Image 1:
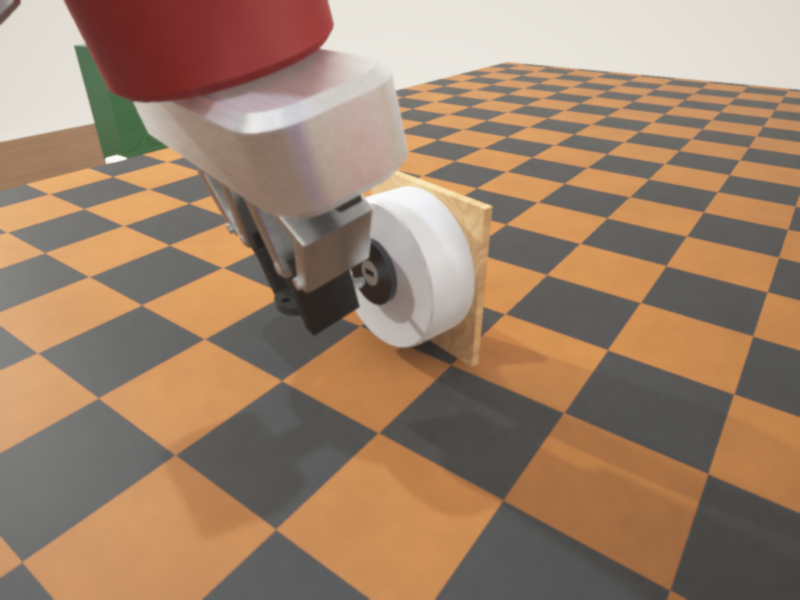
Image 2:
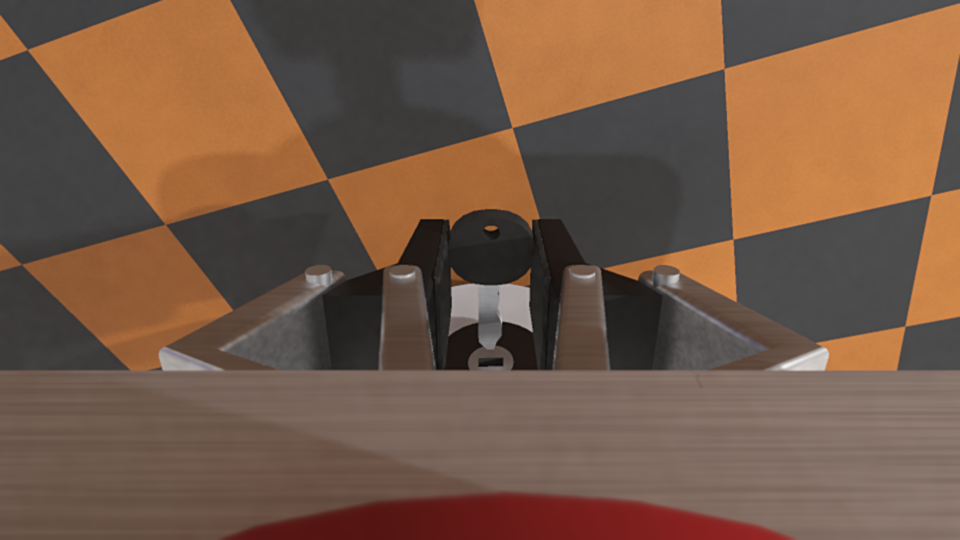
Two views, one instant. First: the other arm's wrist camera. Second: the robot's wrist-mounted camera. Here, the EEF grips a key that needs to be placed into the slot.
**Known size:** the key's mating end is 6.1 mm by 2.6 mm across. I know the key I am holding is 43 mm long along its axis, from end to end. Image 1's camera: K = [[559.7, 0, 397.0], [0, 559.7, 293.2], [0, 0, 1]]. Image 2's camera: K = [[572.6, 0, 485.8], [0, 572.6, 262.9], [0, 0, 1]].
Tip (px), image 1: (363, 280)
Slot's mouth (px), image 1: (369, 272)
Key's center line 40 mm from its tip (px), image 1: (284, 304)
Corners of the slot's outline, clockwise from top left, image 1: (365, 267), (374, 272), (374, 278), (365, 273)
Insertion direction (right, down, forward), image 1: [0.77, -0.32, 0.55]
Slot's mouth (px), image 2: (490, 362)
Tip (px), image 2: (490, 345)
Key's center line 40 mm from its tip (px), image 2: (491, 225)
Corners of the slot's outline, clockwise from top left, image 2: (478, 358), (503, 357), (503, 366), (477, 367)
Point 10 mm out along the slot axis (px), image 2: (488, 335)
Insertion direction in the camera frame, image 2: [0.06, 0.78, 0.62]
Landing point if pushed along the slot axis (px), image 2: (491, 354)
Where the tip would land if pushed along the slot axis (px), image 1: (369, 277)
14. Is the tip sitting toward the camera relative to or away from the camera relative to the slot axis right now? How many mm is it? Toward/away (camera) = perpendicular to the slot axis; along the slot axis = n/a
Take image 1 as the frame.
Away, 2 mm
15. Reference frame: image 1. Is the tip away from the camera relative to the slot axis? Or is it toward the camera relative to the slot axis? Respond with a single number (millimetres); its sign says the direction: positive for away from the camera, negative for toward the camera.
+2
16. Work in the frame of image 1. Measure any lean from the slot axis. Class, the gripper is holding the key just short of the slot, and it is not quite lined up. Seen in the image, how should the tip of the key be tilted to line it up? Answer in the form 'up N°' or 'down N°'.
up 4°
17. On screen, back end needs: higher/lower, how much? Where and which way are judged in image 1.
Lower, 4°
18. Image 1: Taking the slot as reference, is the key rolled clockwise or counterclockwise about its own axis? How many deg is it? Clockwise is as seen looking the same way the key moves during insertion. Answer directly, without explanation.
Counterclockwise, 1 degree
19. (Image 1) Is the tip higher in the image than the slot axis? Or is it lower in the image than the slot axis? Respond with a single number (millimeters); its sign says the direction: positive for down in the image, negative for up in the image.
+2
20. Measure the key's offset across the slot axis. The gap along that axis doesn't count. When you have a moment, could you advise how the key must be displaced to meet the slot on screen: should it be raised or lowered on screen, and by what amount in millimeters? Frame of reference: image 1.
Raised, 2 mm
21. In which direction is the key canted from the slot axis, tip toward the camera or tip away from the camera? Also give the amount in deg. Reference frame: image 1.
Toward, 2 degrees
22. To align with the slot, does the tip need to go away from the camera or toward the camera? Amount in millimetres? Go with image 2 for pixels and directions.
Toward, 3 mm
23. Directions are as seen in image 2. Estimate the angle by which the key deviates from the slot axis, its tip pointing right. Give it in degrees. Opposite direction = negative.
-3
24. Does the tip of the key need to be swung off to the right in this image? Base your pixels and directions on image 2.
Yes.
